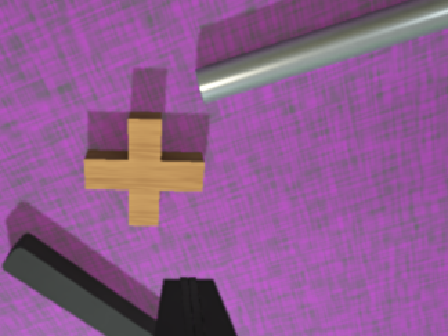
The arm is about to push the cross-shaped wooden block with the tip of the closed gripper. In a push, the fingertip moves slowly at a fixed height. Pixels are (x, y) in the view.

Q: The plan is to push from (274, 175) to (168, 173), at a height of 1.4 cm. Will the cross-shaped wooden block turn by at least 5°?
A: No.
